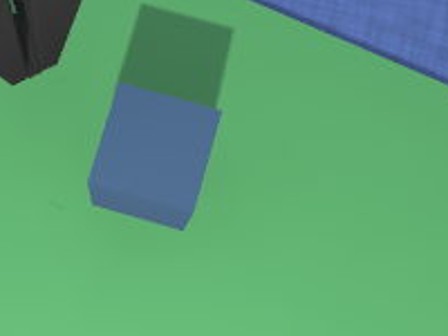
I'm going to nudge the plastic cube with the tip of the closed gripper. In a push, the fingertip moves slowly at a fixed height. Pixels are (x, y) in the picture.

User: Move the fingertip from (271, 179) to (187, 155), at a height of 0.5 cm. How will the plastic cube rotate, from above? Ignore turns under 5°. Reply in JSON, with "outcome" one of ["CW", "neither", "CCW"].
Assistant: {"outcome": "CCW"}
